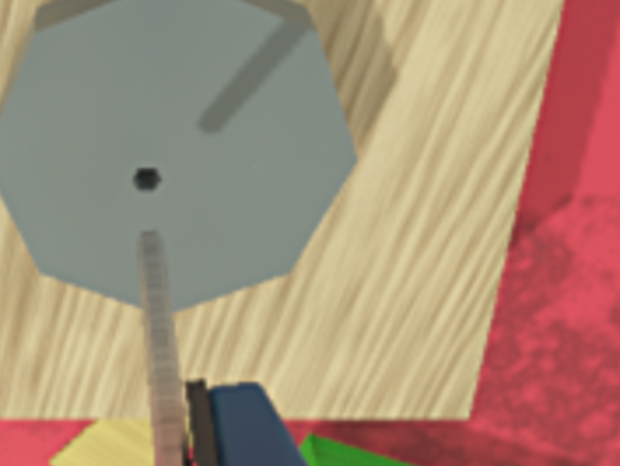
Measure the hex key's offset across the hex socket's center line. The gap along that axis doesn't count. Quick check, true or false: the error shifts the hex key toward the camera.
False

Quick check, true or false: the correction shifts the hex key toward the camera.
True

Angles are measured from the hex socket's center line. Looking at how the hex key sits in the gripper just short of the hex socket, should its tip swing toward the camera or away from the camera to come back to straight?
Its tip should swing 3° toward the camera.

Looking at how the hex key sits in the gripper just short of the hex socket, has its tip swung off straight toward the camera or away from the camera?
Its tip has swung 3° away from the camera.
